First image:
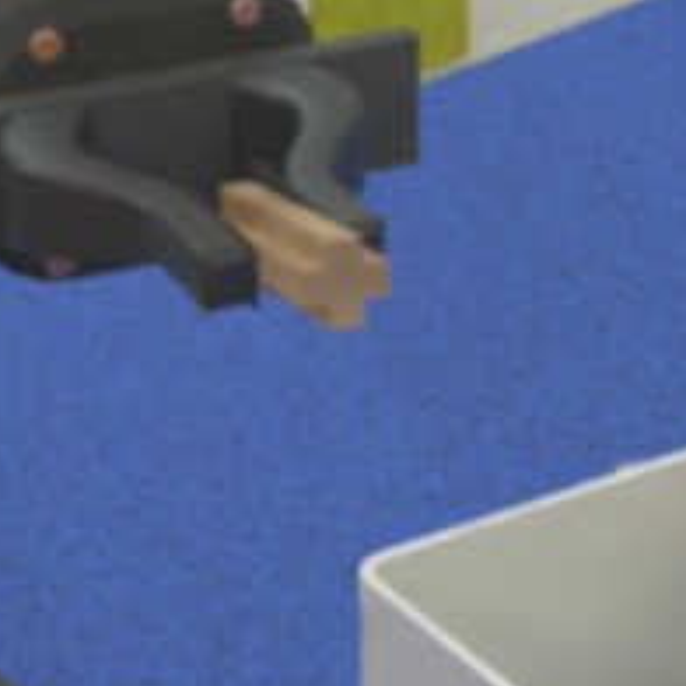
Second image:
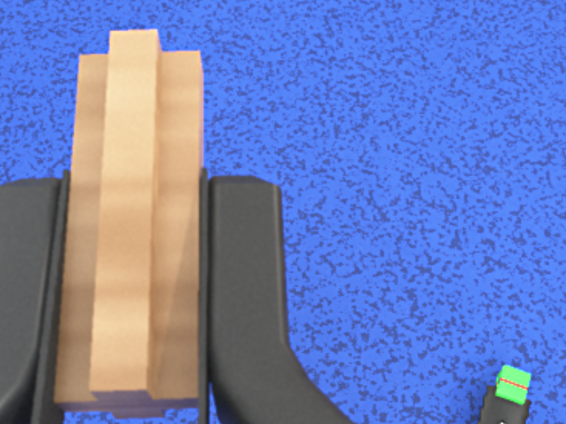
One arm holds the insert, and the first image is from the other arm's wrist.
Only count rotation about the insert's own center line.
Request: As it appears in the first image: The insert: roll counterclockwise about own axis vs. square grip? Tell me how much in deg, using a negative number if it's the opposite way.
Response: -3
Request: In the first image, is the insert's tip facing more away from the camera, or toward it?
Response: Toward
